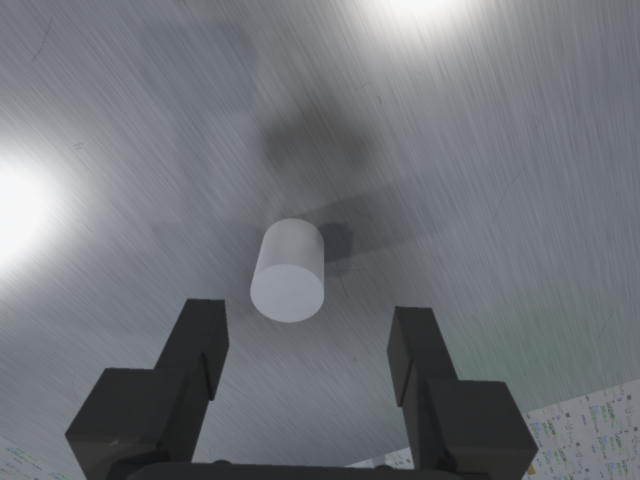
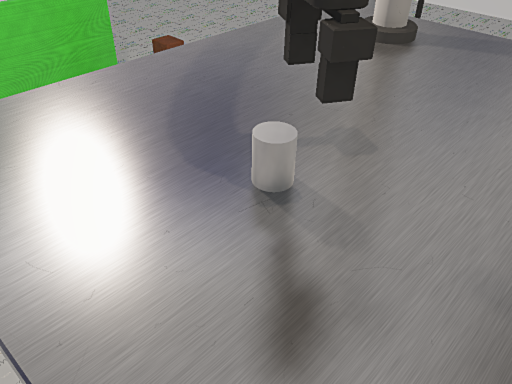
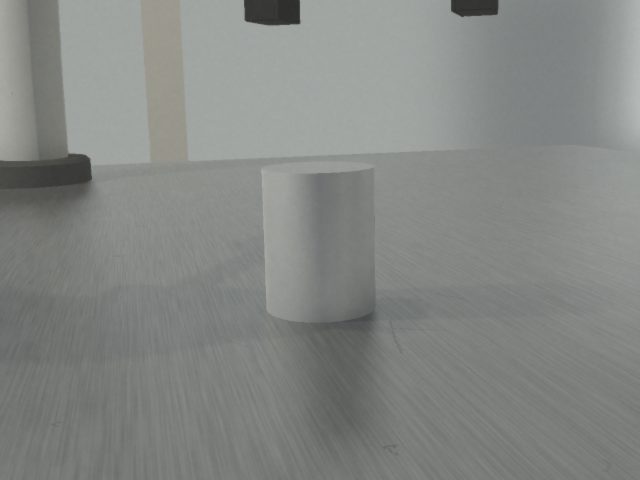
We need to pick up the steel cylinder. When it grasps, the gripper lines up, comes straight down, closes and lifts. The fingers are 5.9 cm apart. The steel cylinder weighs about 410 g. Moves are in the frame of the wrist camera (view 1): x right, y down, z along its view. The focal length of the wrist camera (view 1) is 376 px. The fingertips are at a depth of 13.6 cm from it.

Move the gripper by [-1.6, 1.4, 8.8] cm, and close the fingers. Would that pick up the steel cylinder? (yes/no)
no

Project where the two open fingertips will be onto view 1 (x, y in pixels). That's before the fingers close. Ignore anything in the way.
[237, 313] and [336, 317]
